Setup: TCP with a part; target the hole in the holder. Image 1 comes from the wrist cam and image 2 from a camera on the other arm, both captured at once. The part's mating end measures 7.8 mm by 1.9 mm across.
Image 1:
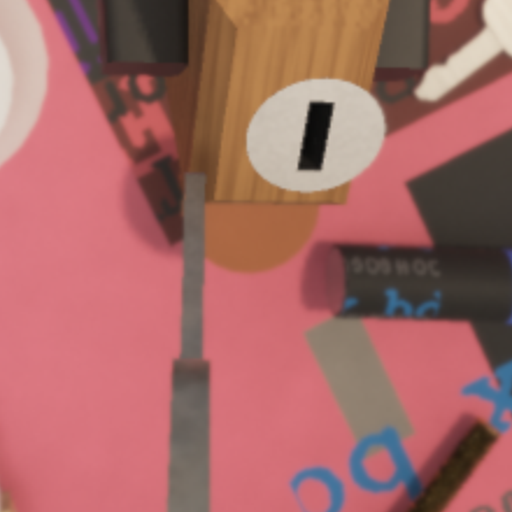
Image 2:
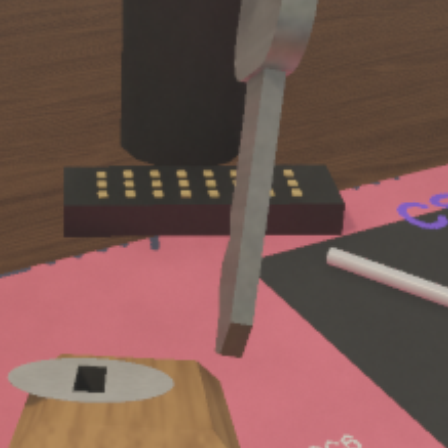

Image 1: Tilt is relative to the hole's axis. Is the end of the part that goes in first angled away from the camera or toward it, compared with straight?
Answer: toward
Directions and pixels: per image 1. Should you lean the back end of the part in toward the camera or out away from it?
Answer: toward
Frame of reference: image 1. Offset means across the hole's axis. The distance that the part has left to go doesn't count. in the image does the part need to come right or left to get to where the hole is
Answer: right
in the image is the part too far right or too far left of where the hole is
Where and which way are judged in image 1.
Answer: too far left
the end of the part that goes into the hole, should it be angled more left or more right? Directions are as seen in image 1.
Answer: left
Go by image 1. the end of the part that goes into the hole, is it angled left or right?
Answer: right
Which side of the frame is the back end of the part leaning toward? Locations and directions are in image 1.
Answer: Left
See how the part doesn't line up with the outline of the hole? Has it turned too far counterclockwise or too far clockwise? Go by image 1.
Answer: counterclockwise
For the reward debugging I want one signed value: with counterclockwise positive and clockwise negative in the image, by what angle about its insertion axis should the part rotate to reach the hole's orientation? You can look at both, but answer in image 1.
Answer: -5°
